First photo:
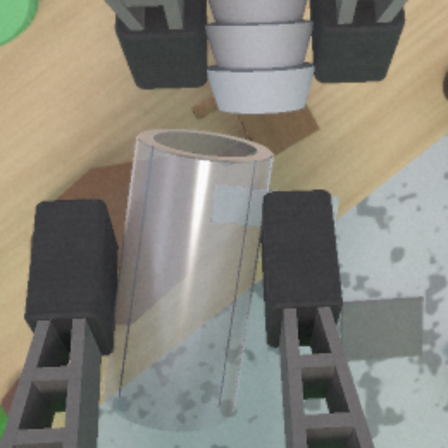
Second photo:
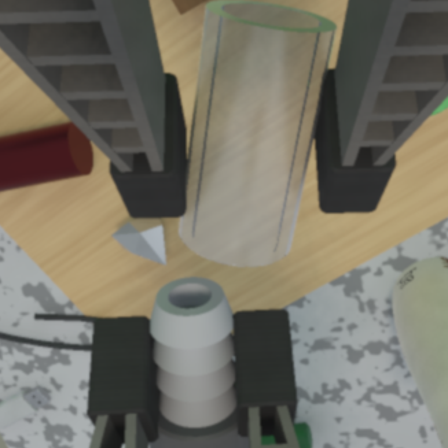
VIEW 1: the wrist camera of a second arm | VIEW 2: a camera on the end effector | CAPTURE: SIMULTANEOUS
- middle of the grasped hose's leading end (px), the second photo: (235, 237)
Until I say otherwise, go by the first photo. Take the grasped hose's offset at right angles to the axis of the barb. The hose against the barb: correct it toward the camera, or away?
toward the camera
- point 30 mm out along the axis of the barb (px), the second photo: (177, 143)
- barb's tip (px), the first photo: (261, 107)
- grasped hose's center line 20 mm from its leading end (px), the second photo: (251, 139)
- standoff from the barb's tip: 6.8 mm
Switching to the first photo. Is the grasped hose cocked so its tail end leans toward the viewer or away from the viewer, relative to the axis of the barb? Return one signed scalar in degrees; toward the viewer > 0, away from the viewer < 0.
-1
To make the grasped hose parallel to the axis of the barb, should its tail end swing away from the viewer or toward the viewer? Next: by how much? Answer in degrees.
toward, 1°
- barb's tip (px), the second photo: (189, 295)
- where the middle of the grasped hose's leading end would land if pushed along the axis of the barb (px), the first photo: (204, 100)
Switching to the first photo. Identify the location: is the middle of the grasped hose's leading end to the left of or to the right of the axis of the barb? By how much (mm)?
left, 8.6 mm
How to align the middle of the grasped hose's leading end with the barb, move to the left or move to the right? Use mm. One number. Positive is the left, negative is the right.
-8.6
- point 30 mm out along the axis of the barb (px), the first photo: (268, 307)
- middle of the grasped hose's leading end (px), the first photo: (205, 143)
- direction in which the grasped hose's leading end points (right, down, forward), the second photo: [-0.15, 0.87, 0.46]
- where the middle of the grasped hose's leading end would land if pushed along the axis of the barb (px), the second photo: (236, 267)
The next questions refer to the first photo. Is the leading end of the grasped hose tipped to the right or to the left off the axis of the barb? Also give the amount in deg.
right, 10°
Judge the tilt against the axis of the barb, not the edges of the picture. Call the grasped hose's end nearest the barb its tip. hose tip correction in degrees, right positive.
-10
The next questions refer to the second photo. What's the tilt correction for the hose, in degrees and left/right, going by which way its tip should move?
10° right
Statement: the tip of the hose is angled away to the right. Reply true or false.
false
